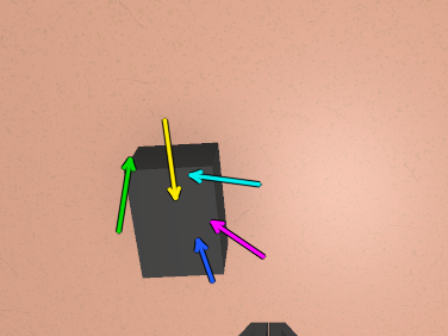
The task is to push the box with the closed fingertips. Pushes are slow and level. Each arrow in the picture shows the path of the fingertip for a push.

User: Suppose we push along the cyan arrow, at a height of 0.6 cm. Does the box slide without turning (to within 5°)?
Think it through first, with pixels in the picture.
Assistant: The push goes from [258, 184] to [191, 175].
In the picture, it goes mostly left.
The center of mass is at [180, 209]. Projected to the push's height, it's at [183, 201].
The push's line passes above the center of mass.
Pushing left, above the center of mass, turns it counterclockwise.
Answer: No
